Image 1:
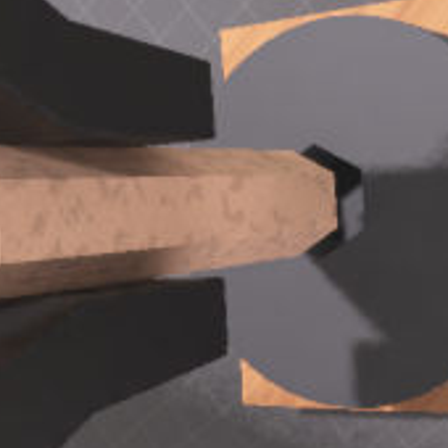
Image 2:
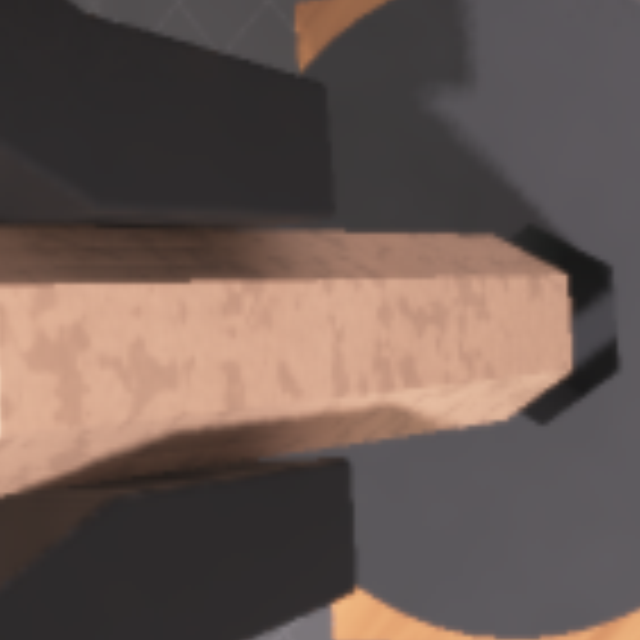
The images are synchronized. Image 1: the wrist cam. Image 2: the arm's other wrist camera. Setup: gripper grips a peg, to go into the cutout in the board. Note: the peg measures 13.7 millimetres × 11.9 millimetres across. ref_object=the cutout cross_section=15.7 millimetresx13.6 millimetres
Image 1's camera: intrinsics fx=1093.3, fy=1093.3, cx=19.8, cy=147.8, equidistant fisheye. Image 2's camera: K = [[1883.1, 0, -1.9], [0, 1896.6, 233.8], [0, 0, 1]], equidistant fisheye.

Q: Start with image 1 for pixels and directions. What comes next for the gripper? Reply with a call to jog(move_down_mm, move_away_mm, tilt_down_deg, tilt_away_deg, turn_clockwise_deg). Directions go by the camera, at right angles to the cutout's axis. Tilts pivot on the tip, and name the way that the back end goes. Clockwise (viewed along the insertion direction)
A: jog(0.0, 0.0, 0, 0, 0)
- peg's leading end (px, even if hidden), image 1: [298, 202]
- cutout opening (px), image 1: [317, 201]
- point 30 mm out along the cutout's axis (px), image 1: [196, 209]
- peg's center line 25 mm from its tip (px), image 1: [193, 209]
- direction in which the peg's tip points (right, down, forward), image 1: [0.67, 0.01, 0.74]
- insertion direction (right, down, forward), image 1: [0.67, 0.01, 0.74]
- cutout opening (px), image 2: [536, 324]
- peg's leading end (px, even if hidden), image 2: [504, 327]
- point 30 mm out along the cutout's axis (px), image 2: [332, 338]
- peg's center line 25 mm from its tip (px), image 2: [327, 339]
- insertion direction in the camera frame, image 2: [0.67, 0.01, 0.74]
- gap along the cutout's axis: 5.6 mm
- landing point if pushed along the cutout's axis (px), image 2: [536, 324]
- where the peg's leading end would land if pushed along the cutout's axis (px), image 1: [317, 201]
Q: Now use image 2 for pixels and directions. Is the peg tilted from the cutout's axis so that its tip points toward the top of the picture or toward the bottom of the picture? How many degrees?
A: 0°
